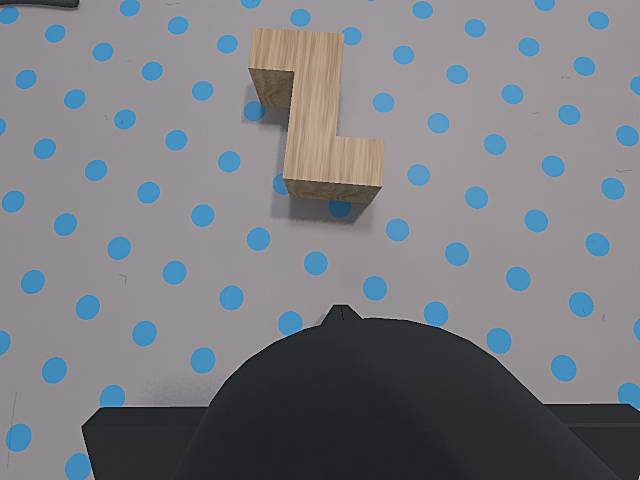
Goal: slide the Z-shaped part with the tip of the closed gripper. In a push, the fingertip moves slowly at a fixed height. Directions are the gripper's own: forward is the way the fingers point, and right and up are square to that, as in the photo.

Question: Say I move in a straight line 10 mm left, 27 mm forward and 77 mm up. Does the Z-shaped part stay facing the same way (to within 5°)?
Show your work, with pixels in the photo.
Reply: The push goes from (340, 310) to (320, 168).
In the photo, it goes mostly up.
The center of mass is at (315, 120).
The push's line passes through the center of mass.
Pushing up, through the center of mass, slides it with almost no turn.
Answer: Yes

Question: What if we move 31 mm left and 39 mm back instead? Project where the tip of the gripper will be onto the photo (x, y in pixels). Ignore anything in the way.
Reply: (268, 360)
